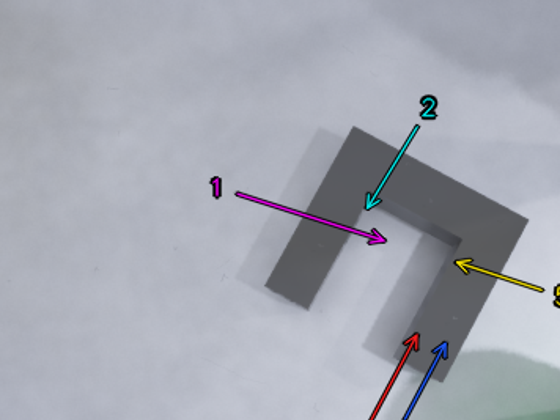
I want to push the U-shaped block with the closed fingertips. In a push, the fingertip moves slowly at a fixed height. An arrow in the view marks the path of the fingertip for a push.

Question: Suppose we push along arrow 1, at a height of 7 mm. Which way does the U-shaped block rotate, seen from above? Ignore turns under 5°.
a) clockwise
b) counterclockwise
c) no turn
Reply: c
